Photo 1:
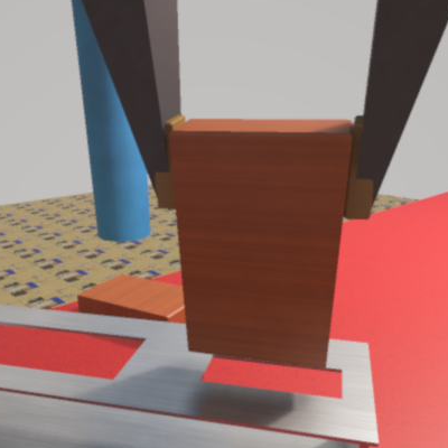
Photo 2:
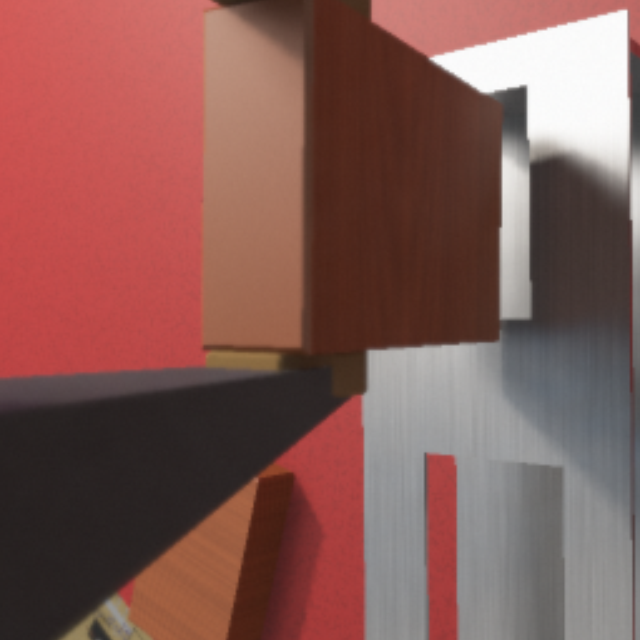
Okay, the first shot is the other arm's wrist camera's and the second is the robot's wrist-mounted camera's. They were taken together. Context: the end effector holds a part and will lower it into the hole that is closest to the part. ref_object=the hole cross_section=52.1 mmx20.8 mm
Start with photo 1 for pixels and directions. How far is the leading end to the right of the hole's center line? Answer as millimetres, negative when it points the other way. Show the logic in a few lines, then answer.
Leading end at (259, 346), hole at (272, 374)
Gap along the axis ≈ 11.7 mm
Pushed straight in, it lands at (258, 372)
Its miss has a component of 14.2 px to the left
Scale that way ≈ 2.6 px/mm
Offset = 14.2 / 2.6 = 5.5 mm
=> -5.5

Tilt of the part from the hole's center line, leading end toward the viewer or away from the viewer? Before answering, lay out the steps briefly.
Leading end at (259, 346)
50 mm back along its center line: (261, 220)
If it were straight, that would be at (265, 213)
The difference has a component of 5.1 px toward the viewer
At about 0.7 px/mm, that's 5.1 / 0.7 = 7.3 mm
Its back end leans asin(7.3 / 50) = 8° that way, so its leading end points away from the viewer
=> away

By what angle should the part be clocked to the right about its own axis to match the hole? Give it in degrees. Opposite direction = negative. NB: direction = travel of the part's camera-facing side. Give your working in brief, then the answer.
Across its leading end, its midline runs from (197, 338) to (324, 354)
Matched to the hole, that would run from (197, 339) to (324, 353)
So it's rolled about 1° to the left
=> 1

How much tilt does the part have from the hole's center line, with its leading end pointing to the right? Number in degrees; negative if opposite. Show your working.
Leading end at (259, 346)
50 mm back along its center line: (261, 220)
If it were straight, that would be at (265, 213)
The difference has a component of 3.3 px to the left
At about 3.09 px/mm, that's 3.3 / 3.09 = 1.1 mm
Its back end leans asin(1.1 / 50) = 1° that way, so its leading end points to the right
=> 1
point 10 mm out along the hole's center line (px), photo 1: (273, 352)
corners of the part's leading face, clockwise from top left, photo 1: (203, 326), (326, 340), (323, 368), (191, 351)
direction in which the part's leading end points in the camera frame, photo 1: [0.04, 0.83, 0.55]
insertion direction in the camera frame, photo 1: [0.00, 0.90, 0.43]
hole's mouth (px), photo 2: (487, 206)
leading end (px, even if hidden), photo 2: (460, 225)
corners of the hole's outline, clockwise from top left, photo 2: (446, 100), (528, 83), (530, 318), (448, 320)
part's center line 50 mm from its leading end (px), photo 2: (349, 198)
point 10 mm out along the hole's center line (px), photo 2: (465, 201)
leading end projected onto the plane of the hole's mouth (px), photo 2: (486, 230)
